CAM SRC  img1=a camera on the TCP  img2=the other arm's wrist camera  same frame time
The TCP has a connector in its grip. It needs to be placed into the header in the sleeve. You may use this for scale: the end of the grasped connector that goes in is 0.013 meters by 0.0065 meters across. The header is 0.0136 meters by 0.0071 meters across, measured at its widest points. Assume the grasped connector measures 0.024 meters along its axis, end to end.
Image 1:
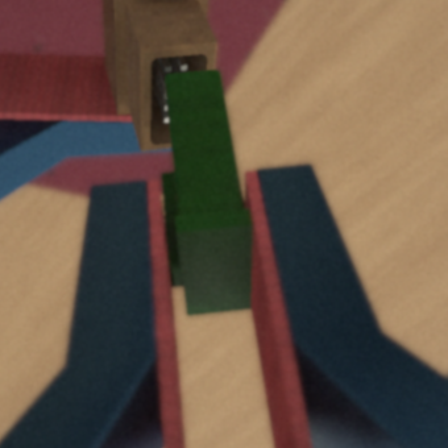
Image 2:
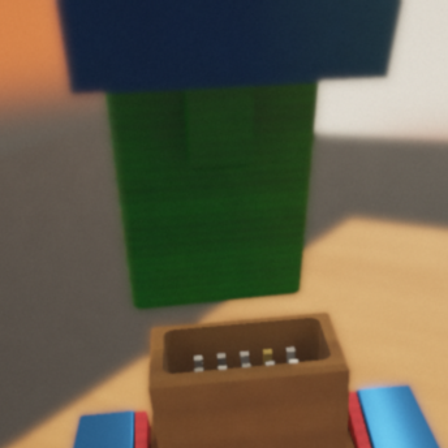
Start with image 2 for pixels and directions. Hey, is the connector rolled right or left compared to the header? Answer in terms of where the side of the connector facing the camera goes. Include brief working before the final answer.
Across its tip, its midline runs from (129, 288) to (292, 273)
Matched to the header, that would run from (129, 283) to (293, 278)
So it's rolled about 7° right
Answer: right
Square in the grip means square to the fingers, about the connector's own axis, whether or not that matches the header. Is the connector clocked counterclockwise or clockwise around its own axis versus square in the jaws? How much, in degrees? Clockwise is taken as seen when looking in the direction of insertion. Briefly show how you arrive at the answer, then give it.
Across its tip, its midline runs from (129, 288) to (292, 273)
Square in the fingers, that would run from (129, 288) to (292, 273)
So it's rolled about 0°
Answer: 0°
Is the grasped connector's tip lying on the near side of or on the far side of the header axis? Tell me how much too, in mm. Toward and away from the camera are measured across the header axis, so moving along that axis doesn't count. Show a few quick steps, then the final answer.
Image 2: tip at (212, 281), header at (244, 344)
Image 1: tip at (195, 113), header at (177, 101)
Let g be the gap along the axis, d the offset away from image 2's camera, and s the offset to the right in image 2
s ≈ -2.2 mm
In image 2 it looks 5.1 mm out along the axis: 0.86 g + 0.5 d + 0.01 s = 5.1
In image 1 it looks 1.5 mm across the axis (right is positive): 0.94 d - 0.34 s = 1.5
Solving: g = 5.5 mm, d = 0.8 mm
Answer: 0.8 mm to the far side
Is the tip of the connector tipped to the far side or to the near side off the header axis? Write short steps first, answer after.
If it were straight, the connector would be seen about 65° from end-on
It's seen about 57° from end-on
Its rear end leans 65 - 57 = 8° to the near side, so its tip points to the far side
Answer: far side
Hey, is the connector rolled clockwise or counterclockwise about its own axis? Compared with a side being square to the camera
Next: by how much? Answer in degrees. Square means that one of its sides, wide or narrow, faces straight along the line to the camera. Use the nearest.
9° counterclockwise
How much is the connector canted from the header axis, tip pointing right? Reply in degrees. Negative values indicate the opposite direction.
-4
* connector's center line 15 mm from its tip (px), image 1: (207, 206)
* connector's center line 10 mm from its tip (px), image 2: (209, 152)
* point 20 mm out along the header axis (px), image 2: (226, 70)
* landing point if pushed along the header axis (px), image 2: (218, 341)
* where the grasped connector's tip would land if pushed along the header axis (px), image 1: (185, 87)
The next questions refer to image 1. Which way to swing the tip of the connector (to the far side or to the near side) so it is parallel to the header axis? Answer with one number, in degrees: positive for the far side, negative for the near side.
1
